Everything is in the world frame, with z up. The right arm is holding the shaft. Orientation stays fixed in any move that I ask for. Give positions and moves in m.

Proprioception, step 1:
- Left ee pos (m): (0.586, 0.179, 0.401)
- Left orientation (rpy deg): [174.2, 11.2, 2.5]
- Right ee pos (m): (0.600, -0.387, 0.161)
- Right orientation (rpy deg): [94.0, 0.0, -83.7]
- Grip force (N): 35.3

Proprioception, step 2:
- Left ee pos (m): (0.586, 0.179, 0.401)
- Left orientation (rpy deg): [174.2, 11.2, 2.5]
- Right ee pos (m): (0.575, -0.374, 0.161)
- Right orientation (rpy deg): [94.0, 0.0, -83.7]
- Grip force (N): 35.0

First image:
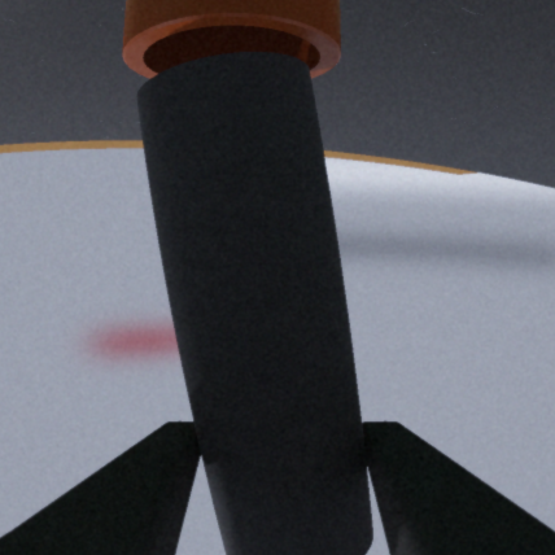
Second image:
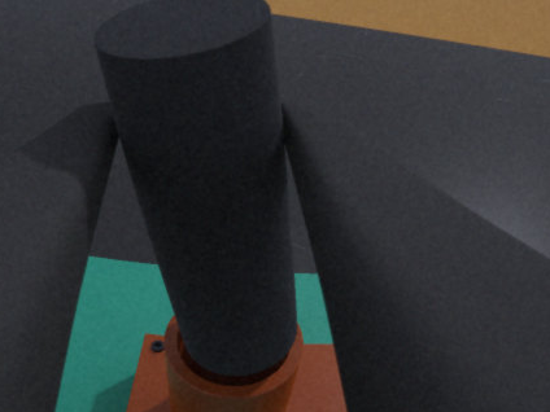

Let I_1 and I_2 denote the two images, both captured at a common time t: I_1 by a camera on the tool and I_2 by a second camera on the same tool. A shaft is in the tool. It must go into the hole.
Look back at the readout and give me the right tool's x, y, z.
(0.575, -0.374, 0.161)
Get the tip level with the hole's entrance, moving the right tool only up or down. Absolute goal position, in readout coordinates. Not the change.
(0.575, -0.374, 0.157)
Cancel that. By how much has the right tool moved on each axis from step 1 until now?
(-0.025, 0.013, 0.000)
